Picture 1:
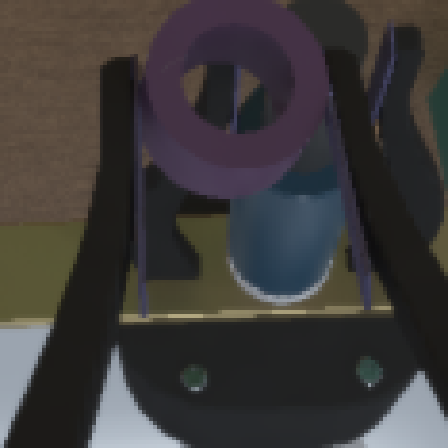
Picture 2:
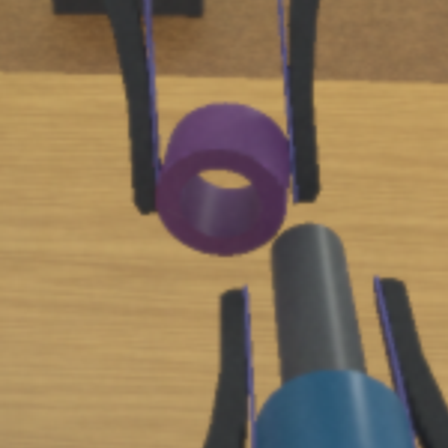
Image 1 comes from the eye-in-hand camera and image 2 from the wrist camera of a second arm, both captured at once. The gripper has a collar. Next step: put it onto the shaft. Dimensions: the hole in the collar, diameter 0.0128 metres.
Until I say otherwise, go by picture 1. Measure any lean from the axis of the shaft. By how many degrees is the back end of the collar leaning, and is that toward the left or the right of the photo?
7.2°, toward the right.
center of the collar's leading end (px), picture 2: x=220, y=204
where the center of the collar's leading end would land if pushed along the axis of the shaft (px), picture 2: x=220, y=209
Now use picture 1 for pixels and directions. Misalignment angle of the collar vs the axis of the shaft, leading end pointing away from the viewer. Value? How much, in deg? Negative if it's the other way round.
0.8
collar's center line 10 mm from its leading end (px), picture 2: x=226, y=169
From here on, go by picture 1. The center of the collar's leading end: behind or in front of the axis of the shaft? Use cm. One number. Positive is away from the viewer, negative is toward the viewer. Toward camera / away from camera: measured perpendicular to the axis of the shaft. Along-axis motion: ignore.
-1.2
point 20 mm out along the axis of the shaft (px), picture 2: x=298, y=188
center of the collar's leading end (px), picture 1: x=221, y=113
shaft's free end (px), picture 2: x=307, y=254
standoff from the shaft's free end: 0.1 cm
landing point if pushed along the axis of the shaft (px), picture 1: x=220, y=116
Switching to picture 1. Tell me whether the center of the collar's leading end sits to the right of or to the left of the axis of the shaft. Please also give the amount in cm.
1.1 cm left
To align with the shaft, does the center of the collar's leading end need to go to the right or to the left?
right
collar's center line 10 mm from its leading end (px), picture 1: x=232, y=87
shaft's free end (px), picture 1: x=320, y=37
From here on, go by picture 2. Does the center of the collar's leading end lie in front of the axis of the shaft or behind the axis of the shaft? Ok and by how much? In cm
1.0 cm in front
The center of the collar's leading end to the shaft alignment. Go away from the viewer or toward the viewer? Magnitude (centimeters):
1.0 cm away
